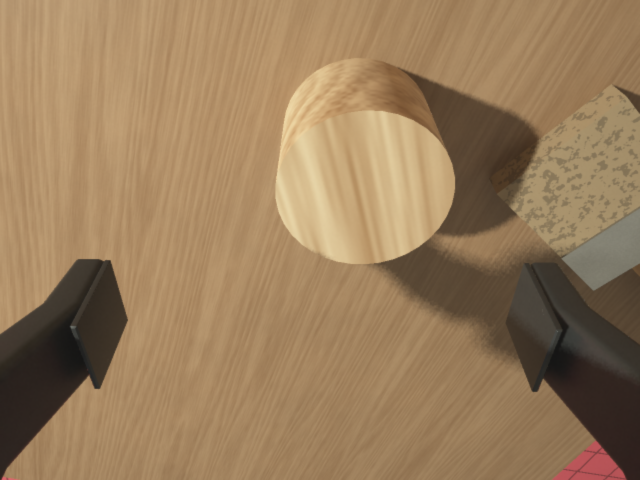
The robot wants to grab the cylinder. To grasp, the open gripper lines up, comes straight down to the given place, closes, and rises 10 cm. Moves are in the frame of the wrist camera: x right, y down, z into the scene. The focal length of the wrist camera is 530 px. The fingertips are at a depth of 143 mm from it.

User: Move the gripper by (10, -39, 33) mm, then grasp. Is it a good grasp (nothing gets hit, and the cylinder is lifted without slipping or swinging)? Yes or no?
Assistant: Yes

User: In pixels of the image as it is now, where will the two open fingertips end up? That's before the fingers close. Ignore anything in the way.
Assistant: (187, 164) and (506, 166)

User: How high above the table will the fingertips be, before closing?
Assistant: 29 mm

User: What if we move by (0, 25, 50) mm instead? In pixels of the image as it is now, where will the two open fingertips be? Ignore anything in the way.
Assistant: (171, 346) and (463, 348)

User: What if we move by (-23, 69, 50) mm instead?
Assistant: (109, 467) and (401, 469)

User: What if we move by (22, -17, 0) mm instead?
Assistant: (201, 229) and (594, 232)
